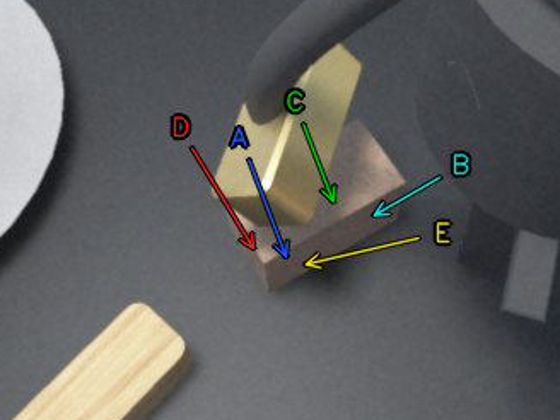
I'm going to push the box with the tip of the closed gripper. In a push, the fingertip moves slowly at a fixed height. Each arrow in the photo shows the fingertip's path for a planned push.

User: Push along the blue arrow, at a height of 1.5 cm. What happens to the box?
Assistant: It slides, and turns counterclockwise by about 55° (seen from above).
